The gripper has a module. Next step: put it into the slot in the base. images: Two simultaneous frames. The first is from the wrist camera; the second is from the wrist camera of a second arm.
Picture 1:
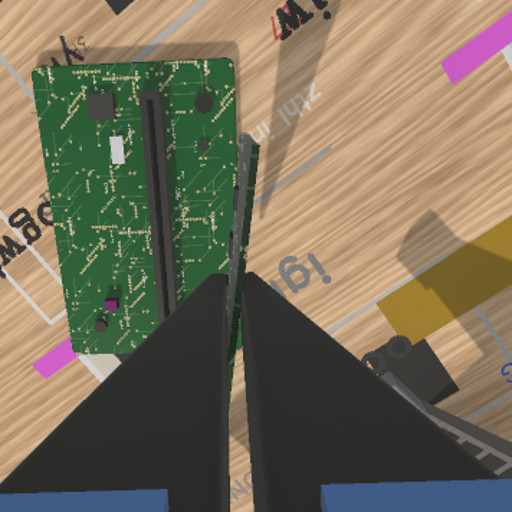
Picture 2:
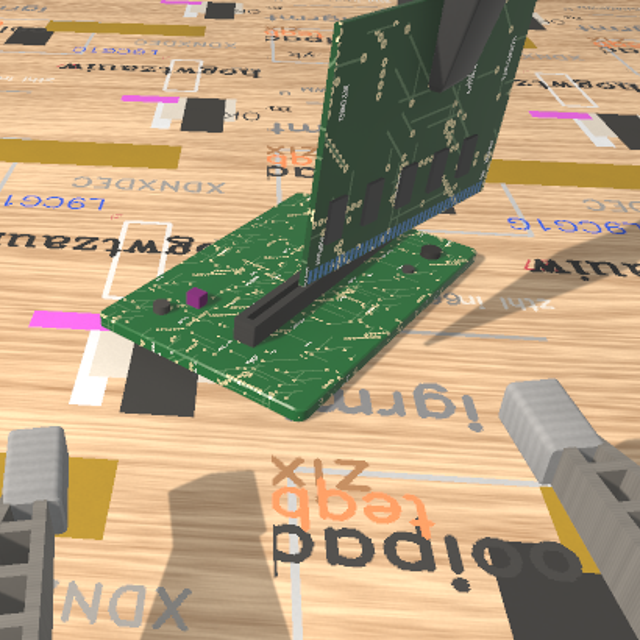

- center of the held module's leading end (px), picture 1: (231, 261)
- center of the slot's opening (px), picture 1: (159, 216)
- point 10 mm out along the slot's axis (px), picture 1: (155, 221)
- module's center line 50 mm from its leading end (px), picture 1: (233, 318)
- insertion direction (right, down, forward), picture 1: [0.03, -0.32, 0.95]
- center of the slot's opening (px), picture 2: (325, 263)
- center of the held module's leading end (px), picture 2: (399, 233)
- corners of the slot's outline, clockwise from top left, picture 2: (249, 315), (382, 218), (388, 219), (255, 318)
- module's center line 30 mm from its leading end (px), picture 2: (424, 122)
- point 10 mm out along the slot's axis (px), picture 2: (329, 233)
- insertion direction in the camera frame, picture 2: [-0.01, 0.78, 0.63]
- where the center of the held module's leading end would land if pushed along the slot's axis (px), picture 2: (384, 308)
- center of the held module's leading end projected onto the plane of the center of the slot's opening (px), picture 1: (231, 245)
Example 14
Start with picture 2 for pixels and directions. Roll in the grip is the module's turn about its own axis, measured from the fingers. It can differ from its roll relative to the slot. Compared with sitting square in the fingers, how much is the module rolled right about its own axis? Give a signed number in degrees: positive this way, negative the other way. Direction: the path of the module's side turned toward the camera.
-8
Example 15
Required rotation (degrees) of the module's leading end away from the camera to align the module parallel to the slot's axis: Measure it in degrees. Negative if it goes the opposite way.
-1
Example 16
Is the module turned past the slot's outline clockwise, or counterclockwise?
clockwise
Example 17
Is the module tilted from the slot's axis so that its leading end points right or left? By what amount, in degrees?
left, 1 deg
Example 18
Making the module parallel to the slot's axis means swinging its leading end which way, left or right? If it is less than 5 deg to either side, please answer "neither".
neither
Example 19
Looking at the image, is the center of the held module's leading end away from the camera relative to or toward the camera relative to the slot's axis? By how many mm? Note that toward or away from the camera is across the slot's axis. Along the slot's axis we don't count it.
toward, 21.6 mm
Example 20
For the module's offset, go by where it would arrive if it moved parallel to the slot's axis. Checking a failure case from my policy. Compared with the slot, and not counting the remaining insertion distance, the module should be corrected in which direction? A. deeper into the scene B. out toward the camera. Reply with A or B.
A
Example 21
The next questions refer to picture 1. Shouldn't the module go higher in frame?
Yes
